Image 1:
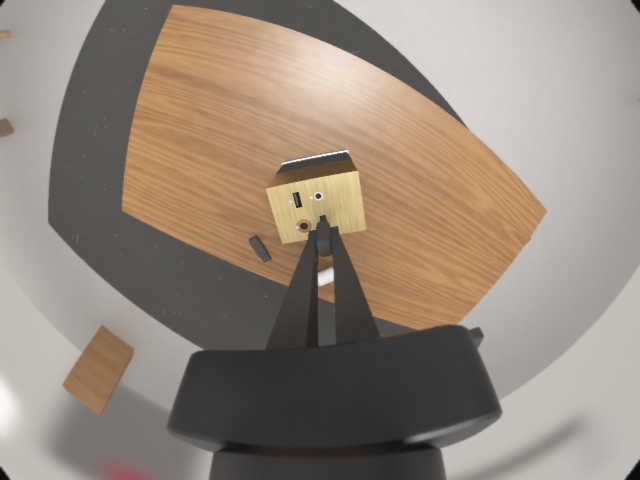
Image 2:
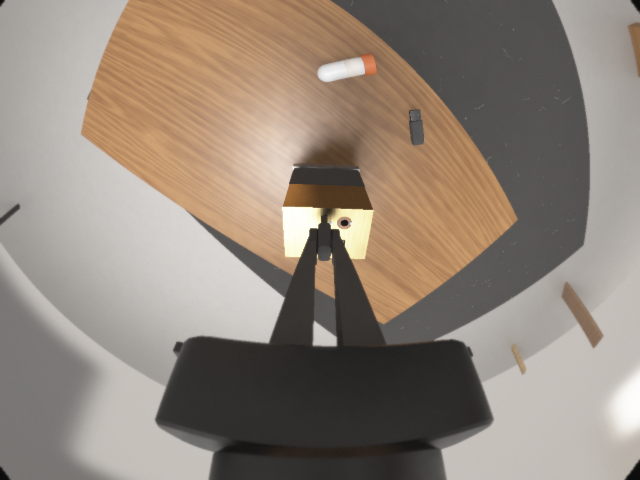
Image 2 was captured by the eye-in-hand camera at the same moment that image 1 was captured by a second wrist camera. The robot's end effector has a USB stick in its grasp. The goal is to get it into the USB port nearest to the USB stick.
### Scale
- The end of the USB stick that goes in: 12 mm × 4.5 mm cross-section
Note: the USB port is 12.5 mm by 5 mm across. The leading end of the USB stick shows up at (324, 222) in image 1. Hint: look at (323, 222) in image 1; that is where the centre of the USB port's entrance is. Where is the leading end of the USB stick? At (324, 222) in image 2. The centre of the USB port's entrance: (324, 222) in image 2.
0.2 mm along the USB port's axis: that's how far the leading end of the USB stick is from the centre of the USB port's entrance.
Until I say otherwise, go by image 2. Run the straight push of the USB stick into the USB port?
Yes. It's lined up and straight, so push it straight in.
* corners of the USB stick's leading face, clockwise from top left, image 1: (319, 216), (325, 215), (328, 229), (322, 230)
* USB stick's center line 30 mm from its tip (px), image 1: (324, 241)
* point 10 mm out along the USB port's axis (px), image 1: (323, 228)
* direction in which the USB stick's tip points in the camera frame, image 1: [0.02, -0.48, 0.88]
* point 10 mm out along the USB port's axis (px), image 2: (324, 229)
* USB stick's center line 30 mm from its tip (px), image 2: (324, 245)
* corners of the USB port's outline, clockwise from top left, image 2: (321, 215), (327, 215), (326, 229), (320, 228)
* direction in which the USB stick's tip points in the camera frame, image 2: [0.01, -0.57, 0.82]
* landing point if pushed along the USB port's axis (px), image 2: (324, 222)
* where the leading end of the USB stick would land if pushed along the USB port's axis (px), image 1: (324, 222)
